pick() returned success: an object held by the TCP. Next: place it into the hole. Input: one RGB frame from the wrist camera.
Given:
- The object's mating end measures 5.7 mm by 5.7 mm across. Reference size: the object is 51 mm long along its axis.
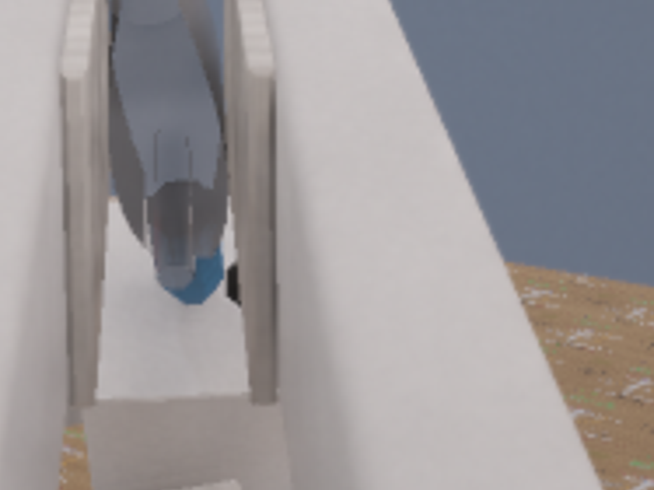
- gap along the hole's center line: 0.07 cm
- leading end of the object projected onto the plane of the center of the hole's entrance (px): (193,293)
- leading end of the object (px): (193,288)
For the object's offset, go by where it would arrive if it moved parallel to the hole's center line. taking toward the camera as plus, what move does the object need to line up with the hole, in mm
-0.9 mm
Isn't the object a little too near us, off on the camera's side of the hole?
Yes
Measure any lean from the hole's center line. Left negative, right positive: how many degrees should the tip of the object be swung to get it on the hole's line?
-3°
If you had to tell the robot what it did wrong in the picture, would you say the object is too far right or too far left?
I'd say it's too far left.
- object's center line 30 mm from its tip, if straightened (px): (174,27)
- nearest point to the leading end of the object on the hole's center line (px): (263,276)
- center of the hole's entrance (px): (263,281)
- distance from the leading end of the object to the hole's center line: 0.61 cm
